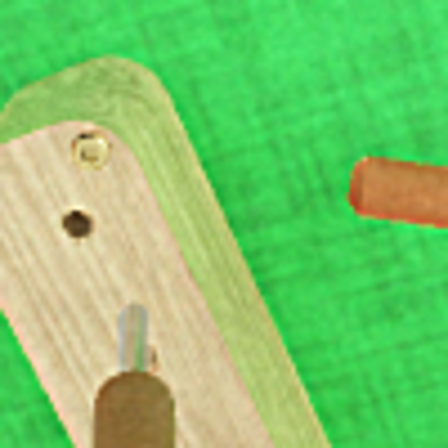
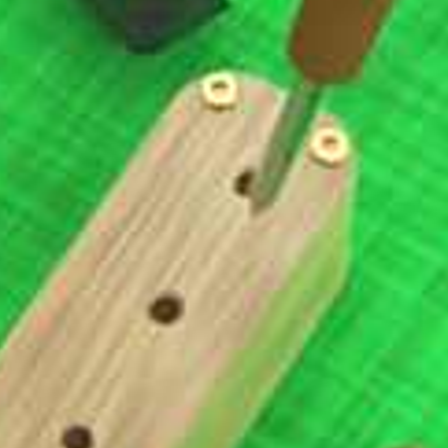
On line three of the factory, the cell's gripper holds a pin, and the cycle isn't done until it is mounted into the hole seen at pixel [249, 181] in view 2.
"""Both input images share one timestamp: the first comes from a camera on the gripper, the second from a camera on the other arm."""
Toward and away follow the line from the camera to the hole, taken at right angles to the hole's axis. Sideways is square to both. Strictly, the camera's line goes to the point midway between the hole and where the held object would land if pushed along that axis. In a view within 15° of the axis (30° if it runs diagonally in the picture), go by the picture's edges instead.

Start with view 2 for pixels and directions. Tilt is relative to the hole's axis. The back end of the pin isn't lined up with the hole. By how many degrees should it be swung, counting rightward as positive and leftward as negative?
-12.3°
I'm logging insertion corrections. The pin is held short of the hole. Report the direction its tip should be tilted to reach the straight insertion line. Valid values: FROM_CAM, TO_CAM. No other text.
TO_CAM
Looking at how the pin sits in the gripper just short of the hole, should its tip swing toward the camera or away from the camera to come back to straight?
Its tip should swing 2.5° toward the camera.
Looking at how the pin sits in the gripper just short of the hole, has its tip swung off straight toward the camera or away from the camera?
Its tip has swung 2.5° away from the camera.
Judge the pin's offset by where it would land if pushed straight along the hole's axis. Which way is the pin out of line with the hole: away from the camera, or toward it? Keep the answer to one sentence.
It is out of line toward the camera.
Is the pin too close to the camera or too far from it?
Too close
